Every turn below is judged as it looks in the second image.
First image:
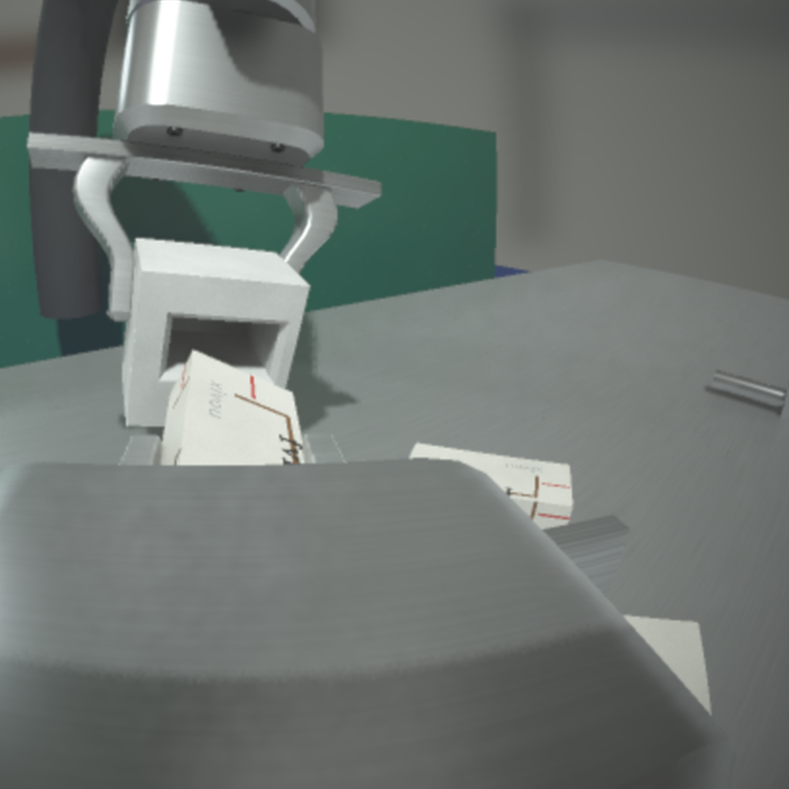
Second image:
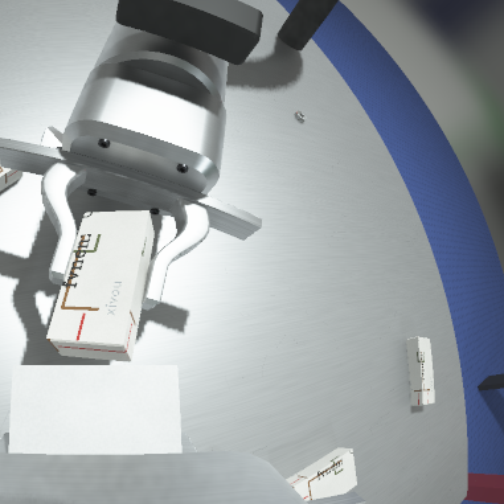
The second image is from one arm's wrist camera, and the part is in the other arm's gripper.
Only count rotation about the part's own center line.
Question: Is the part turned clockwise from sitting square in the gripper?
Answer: No
